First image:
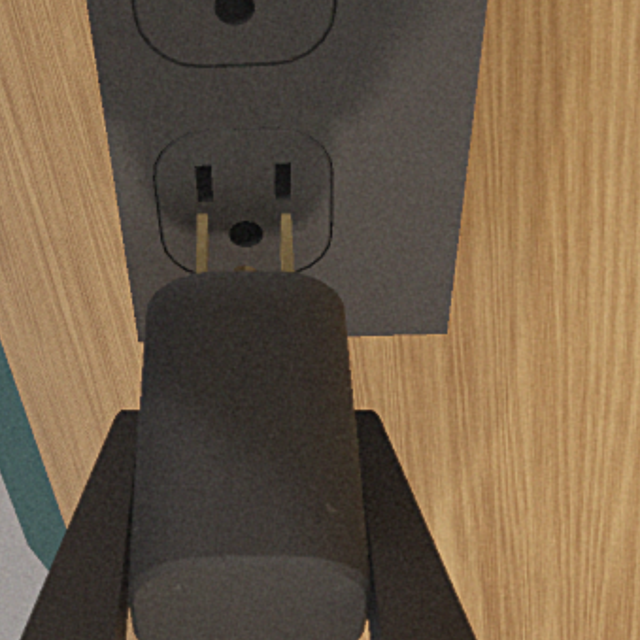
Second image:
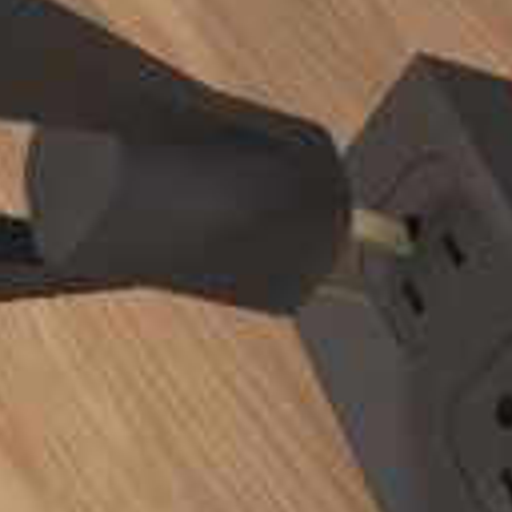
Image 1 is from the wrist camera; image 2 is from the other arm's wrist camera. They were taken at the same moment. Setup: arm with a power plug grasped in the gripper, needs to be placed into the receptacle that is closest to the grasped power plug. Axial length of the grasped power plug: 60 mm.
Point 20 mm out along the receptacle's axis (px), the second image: (336, 236)
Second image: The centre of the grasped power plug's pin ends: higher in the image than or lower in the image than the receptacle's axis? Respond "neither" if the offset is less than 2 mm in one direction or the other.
neither
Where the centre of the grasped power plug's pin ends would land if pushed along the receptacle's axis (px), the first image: (244, 209)
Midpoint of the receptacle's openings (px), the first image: (244, 207)
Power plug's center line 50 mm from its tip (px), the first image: (248, 541)
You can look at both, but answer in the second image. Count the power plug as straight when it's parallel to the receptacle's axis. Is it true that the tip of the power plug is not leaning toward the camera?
No
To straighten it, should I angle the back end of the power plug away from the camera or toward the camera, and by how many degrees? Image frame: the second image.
Toward the camera, 5 degrees
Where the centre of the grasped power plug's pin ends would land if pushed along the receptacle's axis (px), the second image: (421, 250)
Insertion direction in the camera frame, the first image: [0.00, -0.66, 0.75]
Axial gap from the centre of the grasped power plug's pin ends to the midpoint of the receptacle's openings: 9.8 mm
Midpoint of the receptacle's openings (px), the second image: (421, 252)
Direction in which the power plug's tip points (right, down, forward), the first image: [-0.01, -0.74, 0.67]
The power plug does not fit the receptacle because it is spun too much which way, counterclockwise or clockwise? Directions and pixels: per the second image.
clockwise
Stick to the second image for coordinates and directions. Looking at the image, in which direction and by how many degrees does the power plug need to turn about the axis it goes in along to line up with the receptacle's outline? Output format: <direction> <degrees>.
counterclockwise 2
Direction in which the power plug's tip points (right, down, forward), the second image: [0.76, 0.18, 0.62]
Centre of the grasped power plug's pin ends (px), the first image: (244, 248)
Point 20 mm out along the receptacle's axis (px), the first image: (244, 290)
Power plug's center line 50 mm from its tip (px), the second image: (127, 173)
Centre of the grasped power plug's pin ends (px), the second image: (380, 242)
